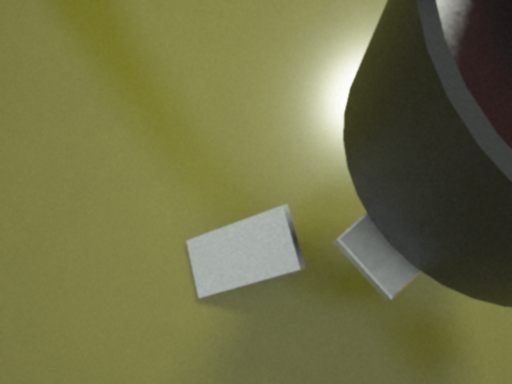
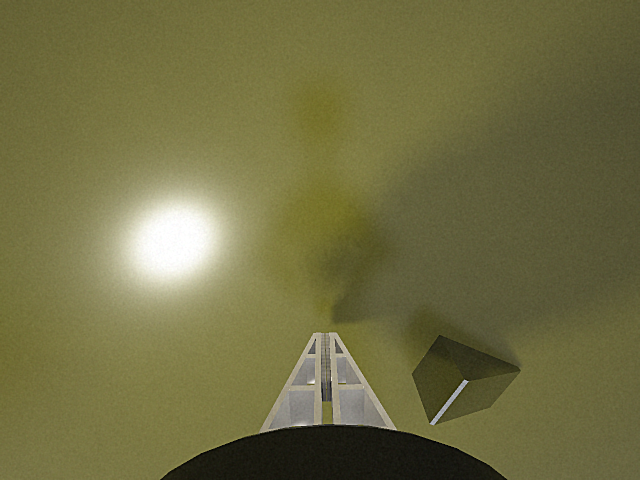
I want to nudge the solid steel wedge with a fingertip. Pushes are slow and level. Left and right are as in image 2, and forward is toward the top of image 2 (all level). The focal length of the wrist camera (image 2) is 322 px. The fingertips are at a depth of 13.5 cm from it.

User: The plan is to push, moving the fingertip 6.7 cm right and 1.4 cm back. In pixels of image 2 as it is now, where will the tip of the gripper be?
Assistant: (479, 368)

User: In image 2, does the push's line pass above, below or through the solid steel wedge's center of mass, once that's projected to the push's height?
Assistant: Above it

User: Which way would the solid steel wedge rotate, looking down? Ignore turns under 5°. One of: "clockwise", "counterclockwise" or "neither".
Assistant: clockwise
